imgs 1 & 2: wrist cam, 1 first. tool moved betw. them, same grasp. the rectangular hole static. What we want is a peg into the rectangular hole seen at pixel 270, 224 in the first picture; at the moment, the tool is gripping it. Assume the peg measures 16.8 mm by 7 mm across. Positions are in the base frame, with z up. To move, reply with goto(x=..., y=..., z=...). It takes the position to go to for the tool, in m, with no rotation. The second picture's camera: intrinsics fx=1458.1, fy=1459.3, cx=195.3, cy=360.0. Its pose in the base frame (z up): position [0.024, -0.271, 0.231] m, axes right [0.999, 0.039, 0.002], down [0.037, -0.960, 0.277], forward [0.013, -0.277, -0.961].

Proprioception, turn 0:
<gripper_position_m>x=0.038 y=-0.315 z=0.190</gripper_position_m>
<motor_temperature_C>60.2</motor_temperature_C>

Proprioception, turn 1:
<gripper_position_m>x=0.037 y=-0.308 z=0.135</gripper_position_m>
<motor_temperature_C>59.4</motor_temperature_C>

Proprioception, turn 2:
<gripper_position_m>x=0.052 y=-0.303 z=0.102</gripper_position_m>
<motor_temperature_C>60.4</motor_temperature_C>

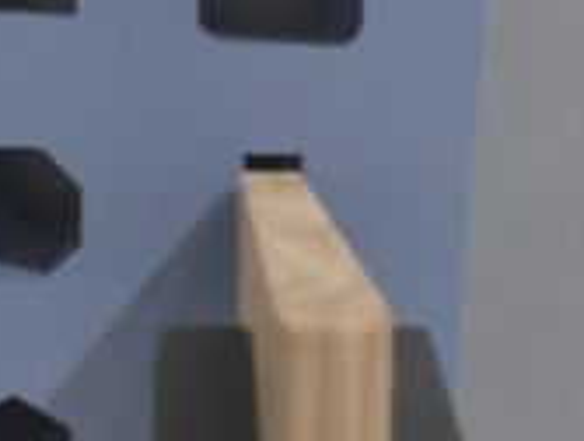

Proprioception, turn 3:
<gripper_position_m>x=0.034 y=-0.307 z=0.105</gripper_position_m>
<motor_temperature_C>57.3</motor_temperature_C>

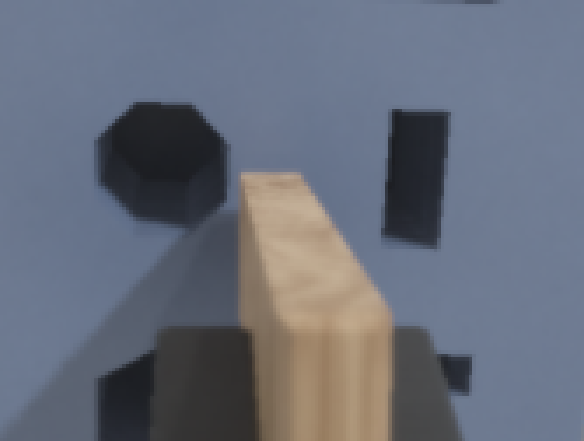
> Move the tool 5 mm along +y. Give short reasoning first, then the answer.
Now at x=0.034 y=-0.307 z=0.105
Move by x=0.000 y=0.005 z=0.000
x: 0.034 + 0.000 = 0.034
y: -0.307 + 0.005 = -0.302
z: 0.105 + 0.000 = 0.105
So: goto(x=0.034, y=-0.302, z=0.105)
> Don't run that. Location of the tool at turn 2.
x=0.052 y=-0.303 z=0.102
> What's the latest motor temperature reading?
57.3 C
